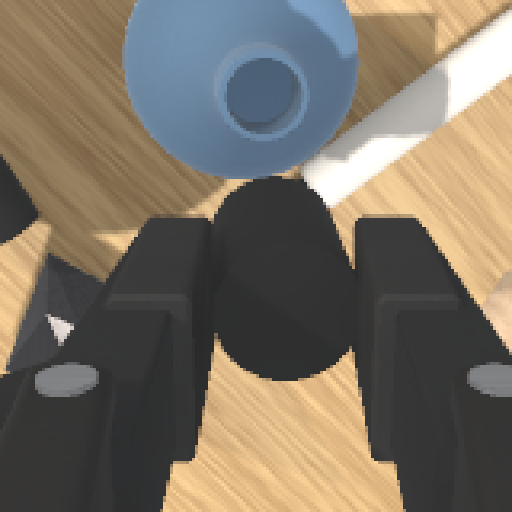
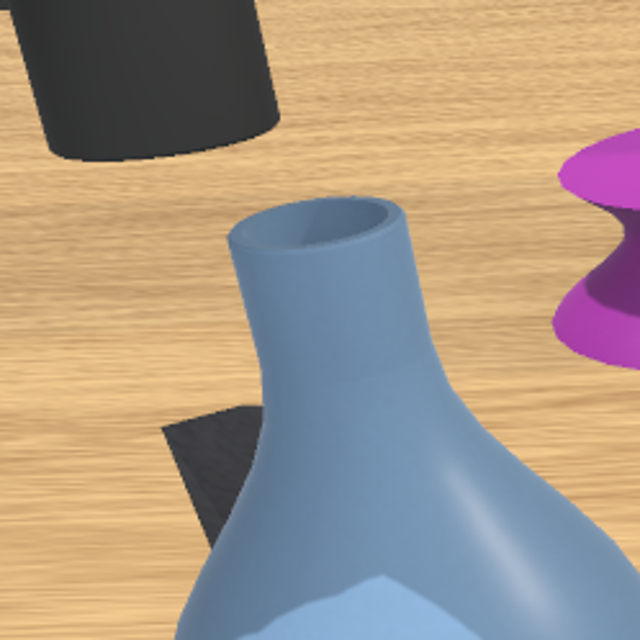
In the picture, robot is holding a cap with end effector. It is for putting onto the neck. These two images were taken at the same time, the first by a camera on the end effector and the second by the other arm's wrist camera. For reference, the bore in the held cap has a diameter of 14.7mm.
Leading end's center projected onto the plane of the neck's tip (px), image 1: [270, 228]
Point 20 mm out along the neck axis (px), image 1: [280, 122]
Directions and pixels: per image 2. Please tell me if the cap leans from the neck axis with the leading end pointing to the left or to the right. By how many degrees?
Left, 1°
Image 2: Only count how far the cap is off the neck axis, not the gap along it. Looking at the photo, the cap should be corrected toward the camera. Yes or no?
Yes
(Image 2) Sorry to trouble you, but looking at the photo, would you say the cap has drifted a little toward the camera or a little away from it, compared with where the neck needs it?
away
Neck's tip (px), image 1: [264, 96]
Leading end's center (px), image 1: [272, 235]
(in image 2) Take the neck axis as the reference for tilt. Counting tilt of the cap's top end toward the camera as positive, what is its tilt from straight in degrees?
-3°
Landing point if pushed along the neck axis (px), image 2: [179, 182]
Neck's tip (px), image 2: [315, 222]
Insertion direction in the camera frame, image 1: [-0.12, -0.31, 0.94]
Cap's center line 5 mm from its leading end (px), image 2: [149, 68]
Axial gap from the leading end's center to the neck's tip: 4 mm
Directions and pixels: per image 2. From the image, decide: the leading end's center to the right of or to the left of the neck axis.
Left
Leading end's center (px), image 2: [166, 135]
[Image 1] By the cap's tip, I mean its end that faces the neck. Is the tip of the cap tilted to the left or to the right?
The tip is tilted to the right.
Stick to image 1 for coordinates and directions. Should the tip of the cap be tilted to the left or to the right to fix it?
The tip should be tilted to the left.
